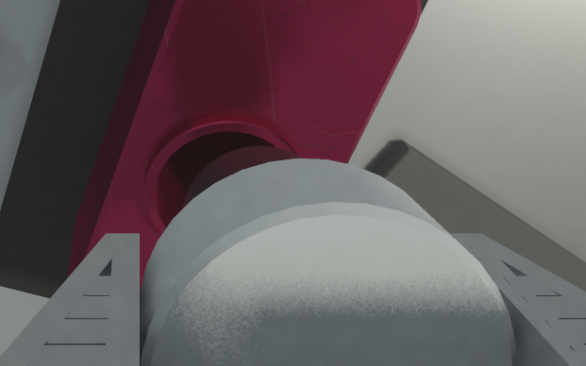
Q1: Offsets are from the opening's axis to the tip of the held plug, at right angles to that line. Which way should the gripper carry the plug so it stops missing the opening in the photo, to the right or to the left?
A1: It should carry it to the left.
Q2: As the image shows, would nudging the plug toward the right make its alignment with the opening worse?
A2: Yes
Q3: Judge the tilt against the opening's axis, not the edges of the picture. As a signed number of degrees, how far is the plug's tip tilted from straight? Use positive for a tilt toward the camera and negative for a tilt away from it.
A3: -11°
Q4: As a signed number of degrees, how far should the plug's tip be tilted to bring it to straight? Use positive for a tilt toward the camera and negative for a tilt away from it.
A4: +11°
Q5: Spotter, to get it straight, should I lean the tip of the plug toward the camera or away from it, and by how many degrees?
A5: Toward the camera, 11°
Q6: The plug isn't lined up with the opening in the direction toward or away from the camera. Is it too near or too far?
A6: Too near
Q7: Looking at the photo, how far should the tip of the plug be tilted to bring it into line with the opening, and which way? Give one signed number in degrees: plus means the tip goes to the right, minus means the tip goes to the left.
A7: 3°
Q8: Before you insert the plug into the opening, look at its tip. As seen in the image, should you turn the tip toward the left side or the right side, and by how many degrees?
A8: The right side, 3 degrees
